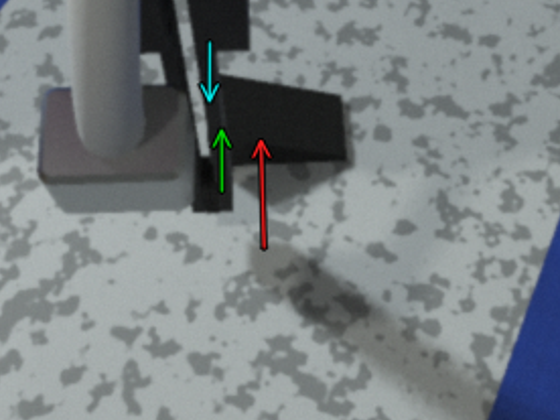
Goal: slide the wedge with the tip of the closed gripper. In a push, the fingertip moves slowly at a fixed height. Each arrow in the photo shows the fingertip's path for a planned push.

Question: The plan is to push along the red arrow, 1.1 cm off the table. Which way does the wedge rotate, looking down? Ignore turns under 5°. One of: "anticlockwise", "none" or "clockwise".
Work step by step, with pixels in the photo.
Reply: The push goes from (264, 247) to (260, 140).
In the photo, it goes mostly up.
The center of mass is at (260, 122). Projected to the push's height, it's at (260, 117).
The push's line passes through the center of mass.
Pushing up, through the center of mass, slides it with almost no turn.
Answer: none
